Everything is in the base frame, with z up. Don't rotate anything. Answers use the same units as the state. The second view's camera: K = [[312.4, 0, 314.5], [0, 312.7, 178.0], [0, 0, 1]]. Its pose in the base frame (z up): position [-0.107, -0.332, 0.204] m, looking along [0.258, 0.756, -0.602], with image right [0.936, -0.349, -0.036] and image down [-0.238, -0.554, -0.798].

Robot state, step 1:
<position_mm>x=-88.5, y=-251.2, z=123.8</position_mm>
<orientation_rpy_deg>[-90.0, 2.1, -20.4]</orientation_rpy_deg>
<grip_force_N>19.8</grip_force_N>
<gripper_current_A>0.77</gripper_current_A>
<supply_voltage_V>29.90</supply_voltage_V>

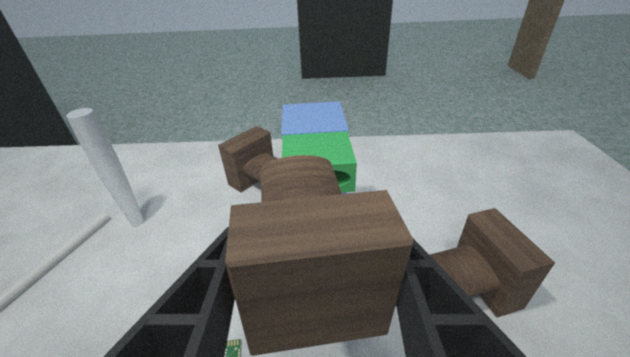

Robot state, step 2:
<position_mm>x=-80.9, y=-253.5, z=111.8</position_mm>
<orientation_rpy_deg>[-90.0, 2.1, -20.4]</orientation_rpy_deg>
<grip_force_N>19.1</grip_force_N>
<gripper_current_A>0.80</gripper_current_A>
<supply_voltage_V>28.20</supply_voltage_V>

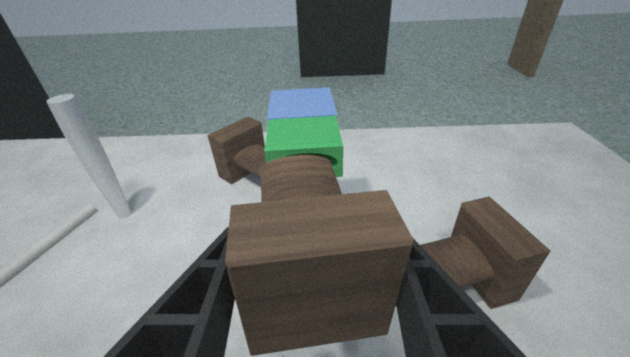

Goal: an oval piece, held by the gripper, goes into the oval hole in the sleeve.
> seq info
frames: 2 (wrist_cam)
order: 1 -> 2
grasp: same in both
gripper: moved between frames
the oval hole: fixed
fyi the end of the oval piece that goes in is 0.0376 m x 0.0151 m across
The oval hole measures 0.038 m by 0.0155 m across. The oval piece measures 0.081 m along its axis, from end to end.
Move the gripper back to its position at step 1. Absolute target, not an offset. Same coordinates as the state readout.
x=-88.5, y=-251.2, z=123.8
